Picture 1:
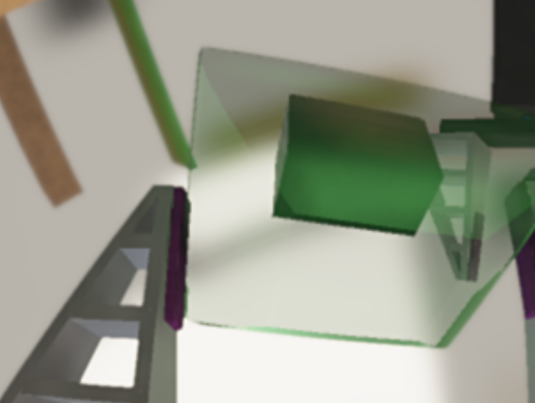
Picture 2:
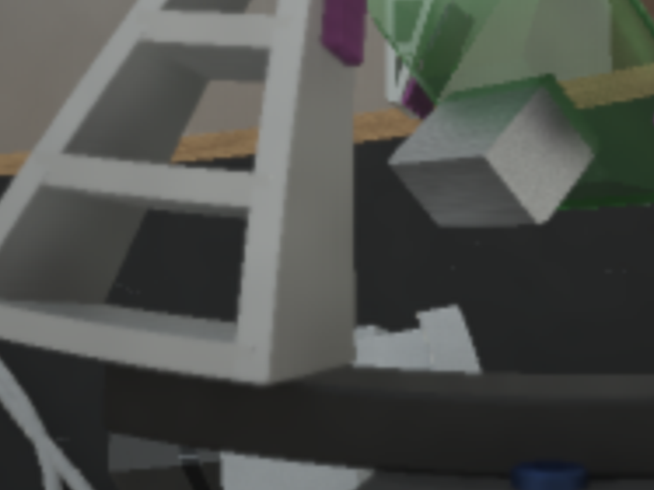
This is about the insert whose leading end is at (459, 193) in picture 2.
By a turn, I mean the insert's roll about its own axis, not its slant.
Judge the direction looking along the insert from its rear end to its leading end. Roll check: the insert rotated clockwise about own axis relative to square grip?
Yes

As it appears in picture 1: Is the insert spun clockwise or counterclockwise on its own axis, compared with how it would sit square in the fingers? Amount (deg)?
11° clockwise

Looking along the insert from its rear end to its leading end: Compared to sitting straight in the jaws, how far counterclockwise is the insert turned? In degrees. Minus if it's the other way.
-11

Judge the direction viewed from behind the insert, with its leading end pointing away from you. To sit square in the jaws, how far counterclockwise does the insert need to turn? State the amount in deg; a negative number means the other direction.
+11
